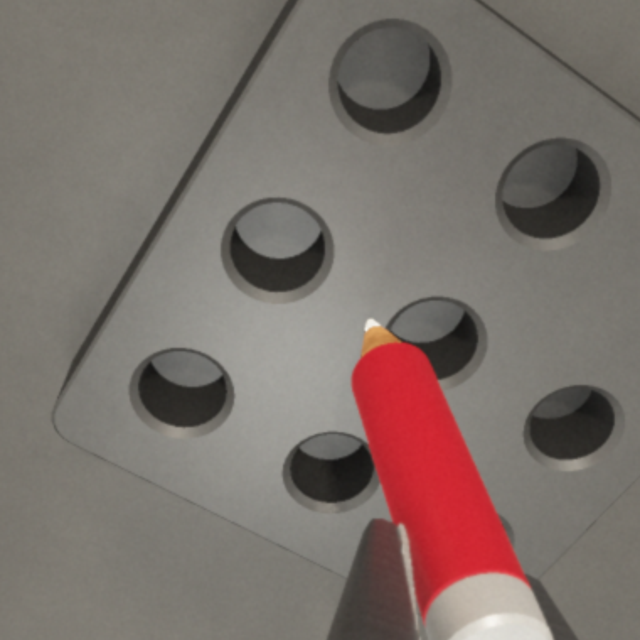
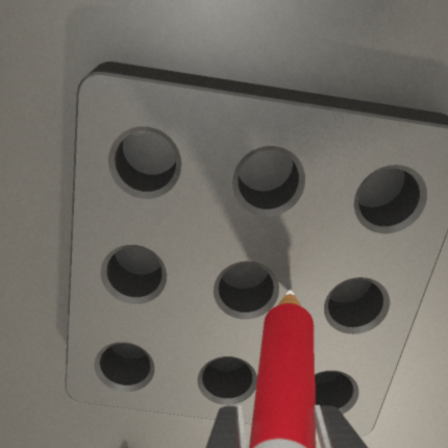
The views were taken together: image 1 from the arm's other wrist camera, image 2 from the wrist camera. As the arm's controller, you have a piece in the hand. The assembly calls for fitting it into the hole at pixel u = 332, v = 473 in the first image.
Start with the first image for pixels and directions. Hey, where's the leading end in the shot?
(370, 322)
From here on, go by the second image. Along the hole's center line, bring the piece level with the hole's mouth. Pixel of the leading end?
(289, 290)
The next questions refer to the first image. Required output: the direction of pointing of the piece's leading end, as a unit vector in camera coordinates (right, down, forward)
[-0.14, -0.54, 0.83]
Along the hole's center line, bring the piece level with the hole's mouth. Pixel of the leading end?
(370, 320)
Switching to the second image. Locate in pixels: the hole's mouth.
(268, 182)
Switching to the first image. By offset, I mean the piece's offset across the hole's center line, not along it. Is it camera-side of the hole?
Yes.
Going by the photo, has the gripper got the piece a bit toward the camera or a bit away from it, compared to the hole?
A bit toward the camera, 42.6 mm.
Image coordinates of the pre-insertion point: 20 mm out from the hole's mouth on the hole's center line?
(334, 522)
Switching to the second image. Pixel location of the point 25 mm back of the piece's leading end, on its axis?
(288, 326)
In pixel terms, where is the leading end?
(290, 292)
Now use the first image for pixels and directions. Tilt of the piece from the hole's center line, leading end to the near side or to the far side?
near side
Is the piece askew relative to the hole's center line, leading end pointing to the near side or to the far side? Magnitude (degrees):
3 degrees to the near side
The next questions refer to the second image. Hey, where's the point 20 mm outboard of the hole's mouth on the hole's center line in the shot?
(273, 201)
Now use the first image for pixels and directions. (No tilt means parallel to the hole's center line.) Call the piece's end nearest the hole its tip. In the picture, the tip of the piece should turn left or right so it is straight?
right
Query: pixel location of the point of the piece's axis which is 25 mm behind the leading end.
(392, 379)
